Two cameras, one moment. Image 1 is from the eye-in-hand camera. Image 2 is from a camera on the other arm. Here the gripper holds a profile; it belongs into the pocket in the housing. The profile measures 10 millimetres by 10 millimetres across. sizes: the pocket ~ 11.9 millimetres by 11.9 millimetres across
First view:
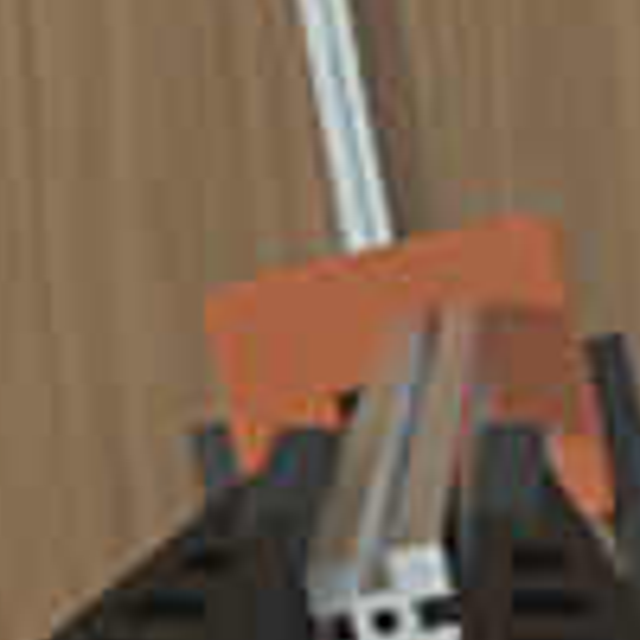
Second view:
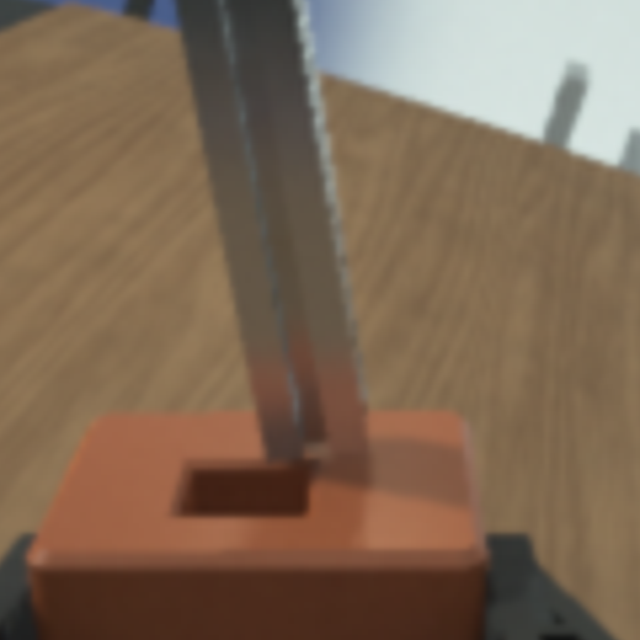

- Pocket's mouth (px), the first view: (402, 436)
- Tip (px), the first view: (443, 351)
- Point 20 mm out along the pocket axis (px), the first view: (405, 461)
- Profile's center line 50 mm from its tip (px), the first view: (410, 503)
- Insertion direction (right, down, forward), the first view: [-0.09, -0.17, 0.98]
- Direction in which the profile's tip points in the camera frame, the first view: [0.01, -0.34, 0.94]
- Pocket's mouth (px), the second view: (246, 486)
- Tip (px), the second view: (318, 430)
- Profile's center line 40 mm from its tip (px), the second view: (249, 42)
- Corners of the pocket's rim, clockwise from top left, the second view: (191, 462), (312, 461), (306, 512), (176, 513)
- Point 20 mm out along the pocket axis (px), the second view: (238, 282)
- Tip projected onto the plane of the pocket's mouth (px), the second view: (319, 451)
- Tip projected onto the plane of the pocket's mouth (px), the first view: (442, 349)

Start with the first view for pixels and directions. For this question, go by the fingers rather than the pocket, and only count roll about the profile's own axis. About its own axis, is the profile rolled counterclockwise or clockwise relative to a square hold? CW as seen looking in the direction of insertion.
Counterclockwise

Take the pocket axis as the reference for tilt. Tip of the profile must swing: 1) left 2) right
1

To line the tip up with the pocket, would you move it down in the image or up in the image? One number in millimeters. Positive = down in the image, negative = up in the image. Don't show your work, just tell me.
9.7

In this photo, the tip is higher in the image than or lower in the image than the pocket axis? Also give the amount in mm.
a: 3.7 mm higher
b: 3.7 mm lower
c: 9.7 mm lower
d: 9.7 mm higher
d

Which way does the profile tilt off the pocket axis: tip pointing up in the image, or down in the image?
Up

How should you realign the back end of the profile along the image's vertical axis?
Tilt it up
